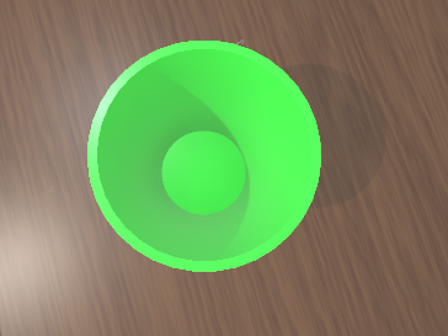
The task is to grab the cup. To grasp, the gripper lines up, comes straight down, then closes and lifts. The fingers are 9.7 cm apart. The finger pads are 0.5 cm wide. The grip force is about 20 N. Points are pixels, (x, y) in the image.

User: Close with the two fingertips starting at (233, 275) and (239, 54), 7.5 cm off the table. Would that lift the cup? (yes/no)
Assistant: yes
